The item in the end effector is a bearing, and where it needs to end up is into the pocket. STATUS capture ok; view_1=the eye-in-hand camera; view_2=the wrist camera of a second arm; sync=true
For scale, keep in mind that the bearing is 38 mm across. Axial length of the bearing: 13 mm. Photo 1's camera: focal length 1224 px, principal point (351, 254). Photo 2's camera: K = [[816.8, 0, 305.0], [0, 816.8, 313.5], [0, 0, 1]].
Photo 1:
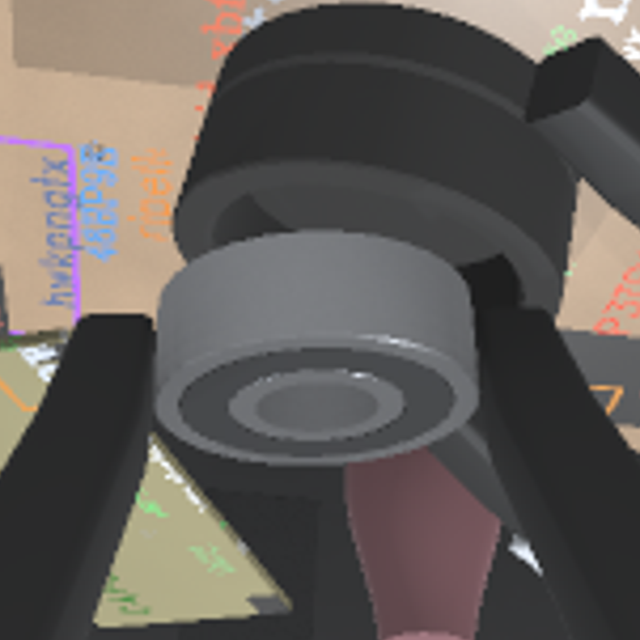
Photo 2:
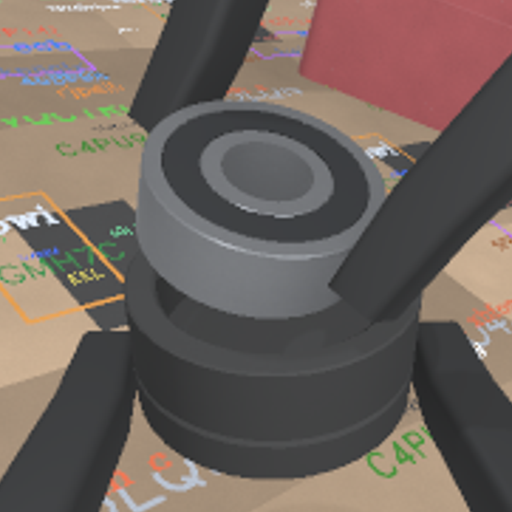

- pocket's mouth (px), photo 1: (362, 275)
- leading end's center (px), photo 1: (314, 312)
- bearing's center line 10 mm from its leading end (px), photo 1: (316, 387)
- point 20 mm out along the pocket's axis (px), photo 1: (327, 424)
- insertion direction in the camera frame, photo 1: [0.21, -0.86, 0.47]
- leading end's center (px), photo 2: (253, 231)
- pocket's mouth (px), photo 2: (274, 274)
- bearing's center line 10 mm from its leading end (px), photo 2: (264, 184)
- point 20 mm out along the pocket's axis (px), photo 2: (273, 165)
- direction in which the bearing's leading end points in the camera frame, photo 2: [-0.22, 0.67, 0.71]
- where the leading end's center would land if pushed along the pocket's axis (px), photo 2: (254, 263)
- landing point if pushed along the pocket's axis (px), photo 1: (325, 268)

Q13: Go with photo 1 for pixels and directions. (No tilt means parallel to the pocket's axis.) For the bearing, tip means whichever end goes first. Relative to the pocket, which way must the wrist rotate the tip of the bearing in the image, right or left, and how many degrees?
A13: Right, 14 degrees

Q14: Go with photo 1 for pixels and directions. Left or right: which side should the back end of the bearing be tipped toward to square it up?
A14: Left

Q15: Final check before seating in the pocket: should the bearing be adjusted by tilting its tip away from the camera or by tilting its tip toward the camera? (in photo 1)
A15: It should be adjusted by tilting its tip 3° toward the camera.

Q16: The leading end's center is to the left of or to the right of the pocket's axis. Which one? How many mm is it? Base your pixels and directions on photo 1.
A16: left, 4.7 mm

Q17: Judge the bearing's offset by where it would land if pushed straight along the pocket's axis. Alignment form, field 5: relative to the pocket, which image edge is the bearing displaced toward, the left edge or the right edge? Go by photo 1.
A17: Left edge
